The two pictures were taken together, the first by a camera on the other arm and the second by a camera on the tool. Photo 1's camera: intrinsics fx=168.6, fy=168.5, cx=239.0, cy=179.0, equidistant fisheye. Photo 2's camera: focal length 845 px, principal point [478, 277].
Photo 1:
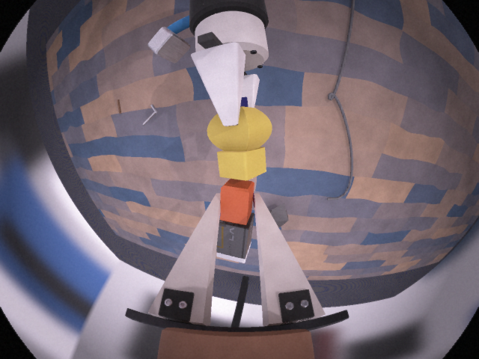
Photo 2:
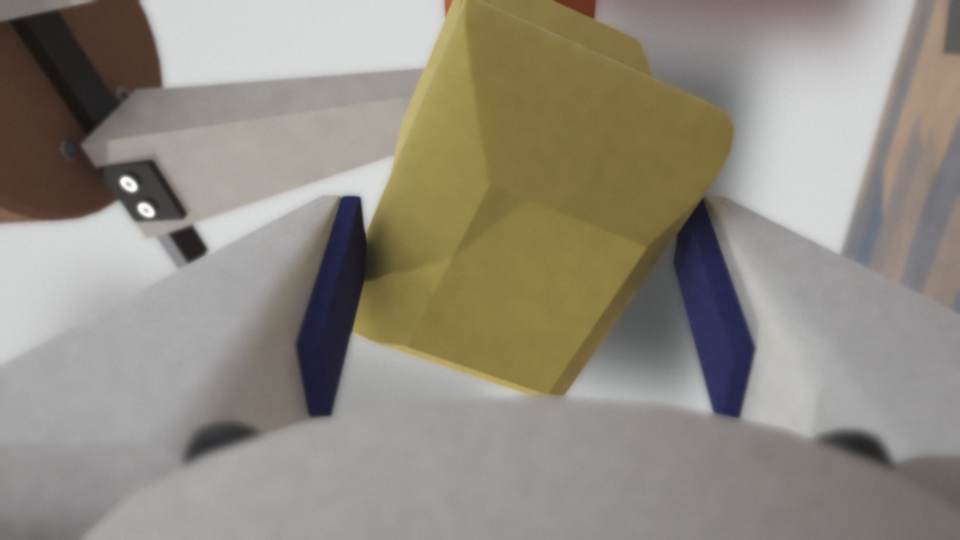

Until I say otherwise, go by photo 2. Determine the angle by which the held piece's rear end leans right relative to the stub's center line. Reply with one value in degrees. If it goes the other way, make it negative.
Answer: 0
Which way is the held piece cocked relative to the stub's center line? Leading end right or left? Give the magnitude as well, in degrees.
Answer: 0 deg
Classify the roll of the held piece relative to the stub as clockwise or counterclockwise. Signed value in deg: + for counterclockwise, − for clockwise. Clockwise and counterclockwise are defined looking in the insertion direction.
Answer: -24
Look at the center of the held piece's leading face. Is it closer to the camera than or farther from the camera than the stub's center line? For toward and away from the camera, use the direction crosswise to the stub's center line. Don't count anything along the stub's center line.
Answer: Farther
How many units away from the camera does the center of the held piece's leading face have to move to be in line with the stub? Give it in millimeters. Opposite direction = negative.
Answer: -3.7
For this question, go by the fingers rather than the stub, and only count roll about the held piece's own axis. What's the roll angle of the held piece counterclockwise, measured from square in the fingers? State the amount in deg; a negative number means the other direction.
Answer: -24
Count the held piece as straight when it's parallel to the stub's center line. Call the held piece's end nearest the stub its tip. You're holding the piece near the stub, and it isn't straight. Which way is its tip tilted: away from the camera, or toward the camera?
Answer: away
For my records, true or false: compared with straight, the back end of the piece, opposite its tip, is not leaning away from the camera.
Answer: True
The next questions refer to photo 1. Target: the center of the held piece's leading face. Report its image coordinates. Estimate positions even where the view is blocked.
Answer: [243, 174]
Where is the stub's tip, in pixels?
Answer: [238, 183]
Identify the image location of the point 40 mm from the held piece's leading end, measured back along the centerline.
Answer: [239, 128]
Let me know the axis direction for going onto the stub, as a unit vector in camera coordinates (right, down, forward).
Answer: [-0.06, 0.94, 0.33]
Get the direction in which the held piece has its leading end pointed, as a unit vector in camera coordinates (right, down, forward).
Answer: [0.09, 0.96, 0.28]
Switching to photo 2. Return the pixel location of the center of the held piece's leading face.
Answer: [518, 89]
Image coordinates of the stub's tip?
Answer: [519, 39]
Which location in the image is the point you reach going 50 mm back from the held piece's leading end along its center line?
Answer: [520, 264]
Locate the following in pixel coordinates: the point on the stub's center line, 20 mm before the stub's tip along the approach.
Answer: [519, 106]
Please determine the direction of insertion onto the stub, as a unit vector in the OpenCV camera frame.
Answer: [0.04, -0.71, 0.70]
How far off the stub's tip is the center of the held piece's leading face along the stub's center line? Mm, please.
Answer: 9.3 mm
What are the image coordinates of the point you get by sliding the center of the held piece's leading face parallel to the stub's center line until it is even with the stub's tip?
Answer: [518, 59]
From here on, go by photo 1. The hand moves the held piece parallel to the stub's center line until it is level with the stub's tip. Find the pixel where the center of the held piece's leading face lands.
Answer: [242, 183]
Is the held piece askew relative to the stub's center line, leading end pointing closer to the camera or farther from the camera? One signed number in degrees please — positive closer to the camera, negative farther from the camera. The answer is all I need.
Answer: 2
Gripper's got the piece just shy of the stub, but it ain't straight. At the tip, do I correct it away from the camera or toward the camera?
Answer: Away
